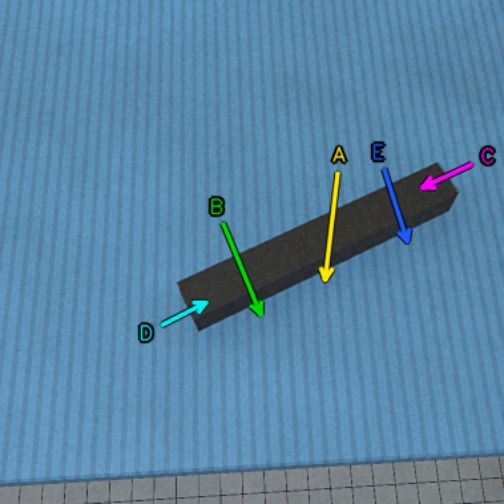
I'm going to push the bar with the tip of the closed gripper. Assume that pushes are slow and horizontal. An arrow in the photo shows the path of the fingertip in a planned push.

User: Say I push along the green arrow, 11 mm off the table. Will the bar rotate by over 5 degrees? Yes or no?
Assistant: Yes
